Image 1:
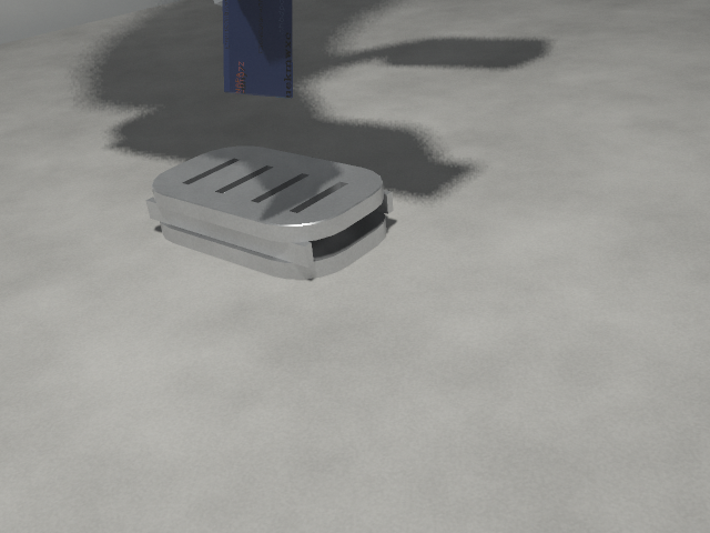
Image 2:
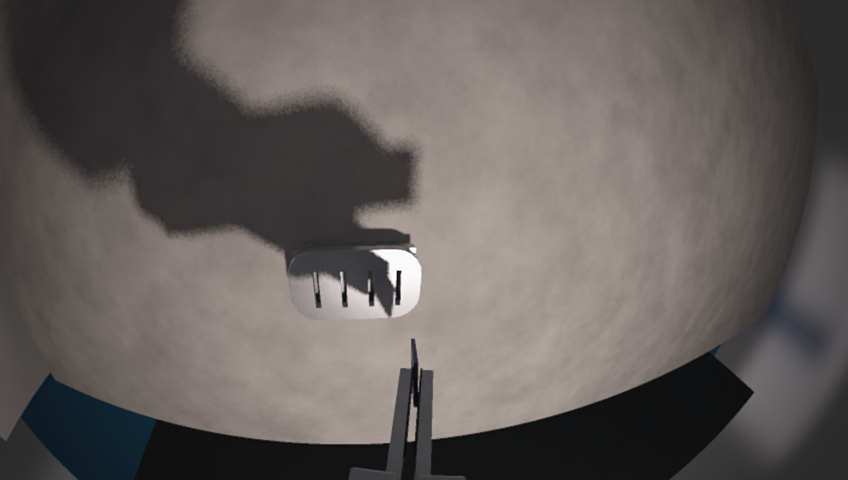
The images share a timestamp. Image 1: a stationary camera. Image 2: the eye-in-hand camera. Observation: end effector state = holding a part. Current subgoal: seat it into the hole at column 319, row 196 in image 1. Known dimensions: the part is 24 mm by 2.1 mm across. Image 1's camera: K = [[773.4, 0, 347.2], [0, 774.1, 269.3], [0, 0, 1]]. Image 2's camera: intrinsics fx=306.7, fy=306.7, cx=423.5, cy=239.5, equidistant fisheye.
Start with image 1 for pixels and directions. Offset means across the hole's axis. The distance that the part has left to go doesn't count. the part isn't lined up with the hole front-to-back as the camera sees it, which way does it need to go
back, away from the camera
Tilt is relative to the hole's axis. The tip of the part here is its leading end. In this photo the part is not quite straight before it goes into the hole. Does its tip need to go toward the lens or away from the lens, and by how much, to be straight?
Away from the lens, 20°
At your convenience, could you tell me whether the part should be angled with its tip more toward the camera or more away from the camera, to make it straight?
Away
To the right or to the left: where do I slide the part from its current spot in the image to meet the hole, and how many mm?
To the right, 13.4 mm
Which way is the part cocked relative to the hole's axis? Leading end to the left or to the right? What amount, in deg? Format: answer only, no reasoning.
7 degrees left
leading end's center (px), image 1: (259, 95)
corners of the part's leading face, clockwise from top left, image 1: (224, 92), (229, 92), (292, 98), (287, 98)
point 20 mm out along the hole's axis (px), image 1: (312, 136)
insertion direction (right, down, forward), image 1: [0.09, 0.87, 0.48]
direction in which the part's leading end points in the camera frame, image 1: [0.00, 0.99, 0.14]
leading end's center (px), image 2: (412, 358)
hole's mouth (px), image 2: (398, 288)
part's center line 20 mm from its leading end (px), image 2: (414, 374)
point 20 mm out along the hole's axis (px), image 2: (403, 306)
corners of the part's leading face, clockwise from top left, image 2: (411, 338), (414, 338), (414, 377), (410, 377)
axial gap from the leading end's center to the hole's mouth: 39.5 mm
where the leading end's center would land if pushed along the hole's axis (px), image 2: (401, 316)
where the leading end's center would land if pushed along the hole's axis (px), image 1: (279, 225)
